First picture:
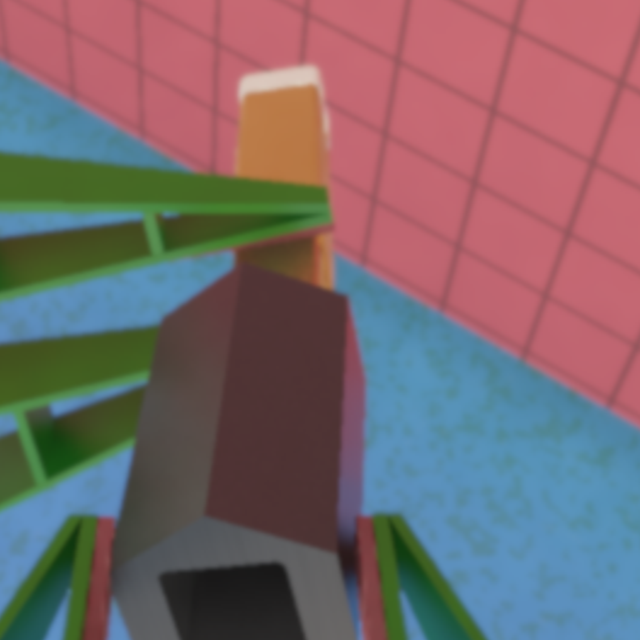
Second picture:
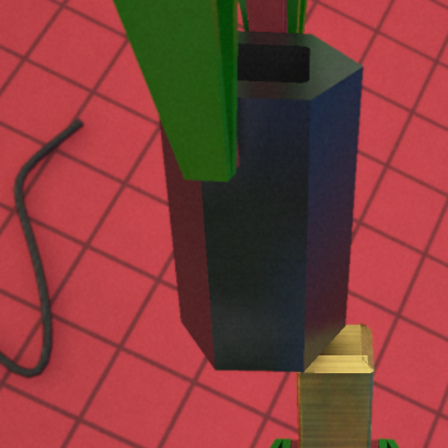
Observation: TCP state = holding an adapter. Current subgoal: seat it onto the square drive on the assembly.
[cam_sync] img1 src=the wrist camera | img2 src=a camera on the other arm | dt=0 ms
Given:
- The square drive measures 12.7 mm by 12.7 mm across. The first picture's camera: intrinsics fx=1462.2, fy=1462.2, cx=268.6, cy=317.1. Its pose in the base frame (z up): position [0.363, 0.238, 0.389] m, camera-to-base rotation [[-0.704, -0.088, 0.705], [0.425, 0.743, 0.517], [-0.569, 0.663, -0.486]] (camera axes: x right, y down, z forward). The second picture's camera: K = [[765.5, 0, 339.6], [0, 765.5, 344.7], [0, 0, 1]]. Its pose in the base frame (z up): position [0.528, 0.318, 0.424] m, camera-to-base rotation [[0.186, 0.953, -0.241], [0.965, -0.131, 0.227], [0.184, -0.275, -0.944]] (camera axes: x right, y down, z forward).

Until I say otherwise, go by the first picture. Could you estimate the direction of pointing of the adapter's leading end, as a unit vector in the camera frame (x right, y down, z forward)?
[0.07, -0.60, 0.80]
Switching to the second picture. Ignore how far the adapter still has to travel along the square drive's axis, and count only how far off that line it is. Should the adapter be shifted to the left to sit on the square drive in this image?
No
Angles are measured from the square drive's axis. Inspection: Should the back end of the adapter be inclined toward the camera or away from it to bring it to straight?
The back end should be inclined 4° away from the camera.
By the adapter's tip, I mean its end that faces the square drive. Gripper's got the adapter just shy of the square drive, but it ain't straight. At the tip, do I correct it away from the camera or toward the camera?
Toward
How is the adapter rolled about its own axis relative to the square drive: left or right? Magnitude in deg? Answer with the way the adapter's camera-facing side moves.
1° right
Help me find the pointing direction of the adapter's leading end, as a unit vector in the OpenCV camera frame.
[-0.05, 0.77, 0.64]
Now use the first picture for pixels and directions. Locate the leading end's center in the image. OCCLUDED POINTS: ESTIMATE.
(265, 348)
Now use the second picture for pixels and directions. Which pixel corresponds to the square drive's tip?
(335, 339)
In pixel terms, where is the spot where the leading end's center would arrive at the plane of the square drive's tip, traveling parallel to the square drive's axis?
(264, 338)
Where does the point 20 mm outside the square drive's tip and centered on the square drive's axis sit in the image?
(335, 232)
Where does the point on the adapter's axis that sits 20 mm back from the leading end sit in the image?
(261, 219)
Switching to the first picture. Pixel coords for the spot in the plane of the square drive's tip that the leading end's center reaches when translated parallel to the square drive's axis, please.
(265, 335)
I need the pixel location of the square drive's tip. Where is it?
(279, 409)
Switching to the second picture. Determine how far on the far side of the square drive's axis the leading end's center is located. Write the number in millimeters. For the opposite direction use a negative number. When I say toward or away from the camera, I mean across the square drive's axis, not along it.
1
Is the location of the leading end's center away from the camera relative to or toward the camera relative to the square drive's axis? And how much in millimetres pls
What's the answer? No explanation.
1 mm away
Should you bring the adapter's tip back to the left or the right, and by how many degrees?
The right, 2°
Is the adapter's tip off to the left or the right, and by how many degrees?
The left, 2°
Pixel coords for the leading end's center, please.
(263, 325)
